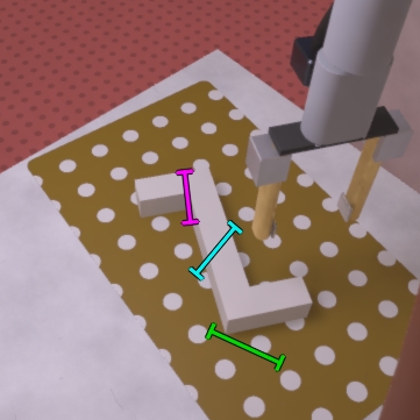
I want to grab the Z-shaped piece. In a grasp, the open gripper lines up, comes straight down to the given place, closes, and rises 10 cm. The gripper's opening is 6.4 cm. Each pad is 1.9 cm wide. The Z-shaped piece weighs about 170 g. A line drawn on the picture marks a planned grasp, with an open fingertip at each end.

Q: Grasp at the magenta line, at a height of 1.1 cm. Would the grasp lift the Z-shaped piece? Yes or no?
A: No
